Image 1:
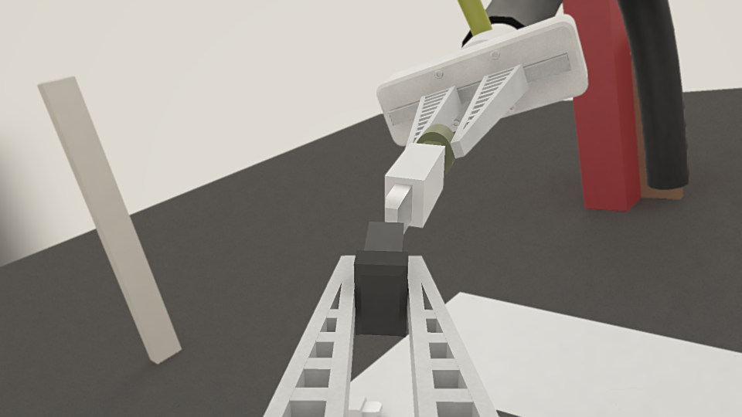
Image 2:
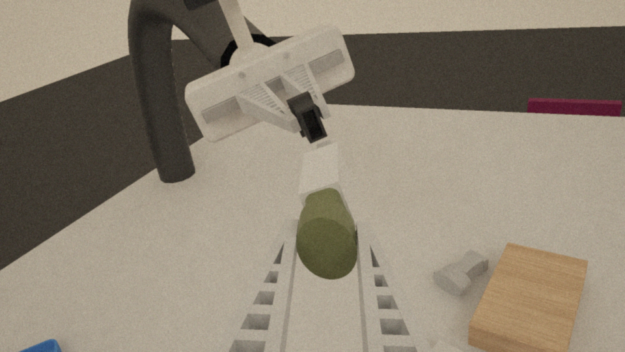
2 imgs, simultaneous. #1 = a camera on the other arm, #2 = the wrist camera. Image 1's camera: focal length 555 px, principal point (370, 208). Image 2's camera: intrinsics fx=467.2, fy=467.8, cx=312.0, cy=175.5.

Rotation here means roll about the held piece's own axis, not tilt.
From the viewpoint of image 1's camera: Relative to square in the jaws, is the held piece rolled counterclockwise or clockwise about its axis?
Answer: Clockwise
